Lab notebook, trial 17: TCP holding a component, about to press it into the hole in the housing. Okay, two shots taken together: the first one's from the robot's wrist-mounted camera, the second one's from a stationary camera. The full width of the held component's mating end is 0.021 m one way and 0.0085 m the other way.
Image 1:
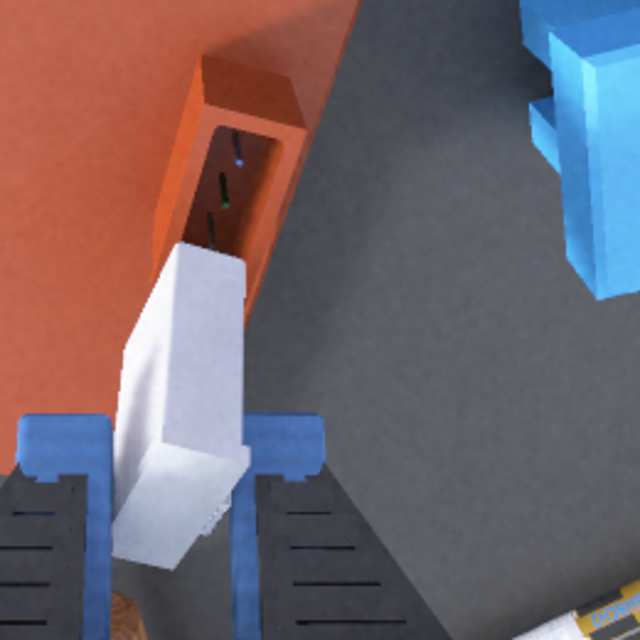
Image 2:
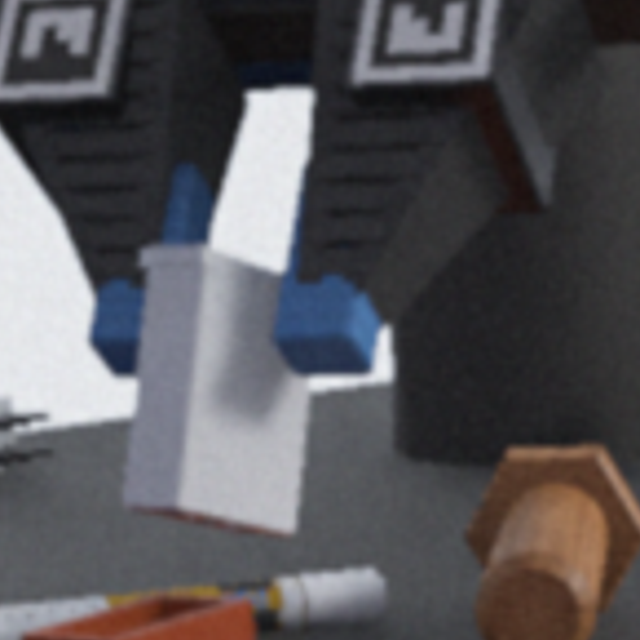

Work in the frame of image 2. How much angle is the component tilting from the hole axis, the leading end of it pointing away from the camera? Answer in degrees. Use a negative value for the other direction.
-14.0

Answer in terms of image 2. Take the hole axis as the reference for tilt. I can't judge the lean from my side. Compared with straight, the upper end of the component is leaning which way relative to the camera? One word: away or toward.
away

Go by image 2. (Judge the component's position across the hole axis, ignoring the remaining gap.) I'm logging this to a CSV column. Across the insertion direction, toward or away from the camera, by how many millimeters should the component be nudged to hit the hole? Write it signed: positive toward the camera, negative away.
6

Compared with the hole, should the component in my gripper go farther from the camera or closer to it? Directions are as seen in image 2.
It should go closer to the camera.

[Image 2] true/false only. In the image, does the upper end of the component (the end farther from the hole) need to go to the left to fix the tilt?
true

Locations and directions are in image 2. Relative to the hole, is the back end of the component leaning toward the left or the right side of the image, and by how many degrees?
Toward the right side, 9.4 degrees

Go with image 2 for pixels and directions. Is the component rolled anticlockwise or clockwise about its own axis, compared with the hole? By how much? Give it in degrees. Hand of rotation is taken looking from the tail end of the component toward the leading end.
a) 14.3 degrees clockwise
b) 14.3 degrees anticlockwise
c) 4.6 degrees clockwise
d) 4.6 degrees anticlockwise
c

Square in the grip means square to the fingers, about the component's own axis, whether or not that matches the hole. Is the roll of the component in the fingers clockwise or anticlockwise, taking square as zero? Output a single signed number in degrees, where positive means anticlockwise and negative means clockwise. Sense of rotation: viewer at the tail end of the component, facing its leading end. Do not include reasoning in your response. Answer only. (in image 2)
-19.0
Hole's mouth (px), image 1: [226, 210]
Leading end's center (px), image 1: [181, 307]
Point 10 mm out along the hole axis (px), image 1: [230, 247]
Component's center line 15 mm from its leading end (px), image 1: [175, 405]
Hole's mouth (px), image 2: [138, 616]
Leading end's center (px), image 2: [209, 521]
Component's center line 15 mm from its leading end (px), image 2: [224, 388]
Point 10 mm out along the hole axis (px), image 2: [133, 526]
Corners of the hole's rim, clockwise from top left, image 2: [45, 631], [164, 596], [227, 601], [110, 637]
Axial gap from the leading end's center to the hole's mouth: 9 mm
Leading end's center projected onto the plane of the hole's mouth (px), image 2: [213, 602]
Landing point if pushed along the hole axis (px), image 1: [181, 271]

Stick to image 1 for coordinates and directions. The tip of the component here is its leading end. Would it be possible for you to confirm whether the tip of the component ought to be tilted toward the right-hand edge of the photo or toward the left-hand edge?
It ought to be tilted toward the left-hand edge.
